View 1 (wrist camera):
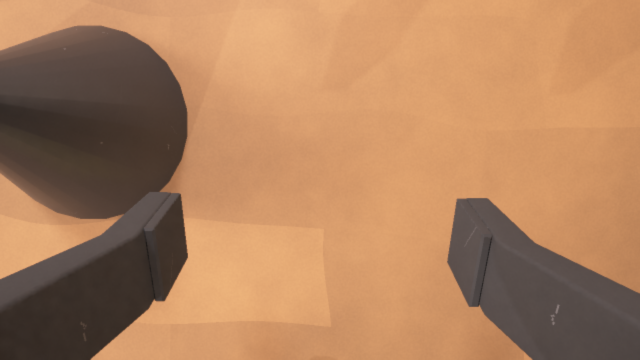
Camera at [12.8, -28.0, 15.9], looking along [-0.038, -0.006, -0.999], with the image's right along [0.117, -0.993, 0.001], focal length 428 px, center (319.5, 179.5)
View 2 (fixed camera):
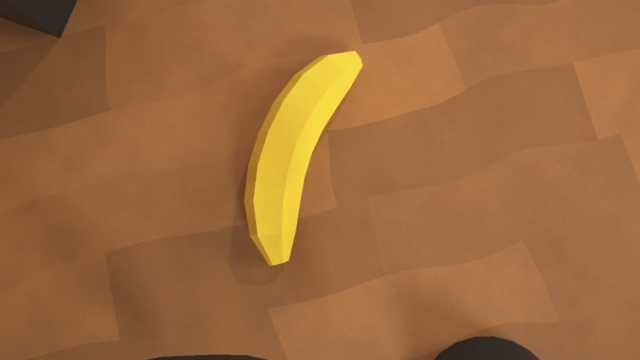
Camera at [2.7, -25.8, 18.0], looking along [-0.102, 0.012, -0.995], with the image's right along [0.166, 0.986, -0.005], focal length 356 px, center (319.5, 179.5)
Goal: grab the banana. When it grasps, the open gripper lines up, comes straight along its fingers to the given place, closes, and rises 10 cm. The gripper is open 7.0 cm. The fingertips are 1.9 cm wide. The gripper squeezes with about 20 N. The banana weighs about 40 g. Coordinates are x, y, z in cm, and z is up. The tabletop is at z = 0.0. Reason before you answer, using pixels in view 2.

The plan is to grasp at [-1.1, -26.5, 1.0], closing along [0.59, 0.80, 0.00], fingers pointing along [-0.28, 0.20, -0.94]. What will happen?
Open fingertips: [230, 108] and [358, 172]
Their height above the table: 1.0 cm
Way in: clear.
The fingers overlap it by 1.8 cm from their tips.
Width at the pads: 2.8 cm
Once gripped, the pads press on it about 5° from head-on.
Weight: about 40 g
Center of mass: [292, 145]
The pads can hold that.
Answer: It's held firmly, and lifts cleanly.
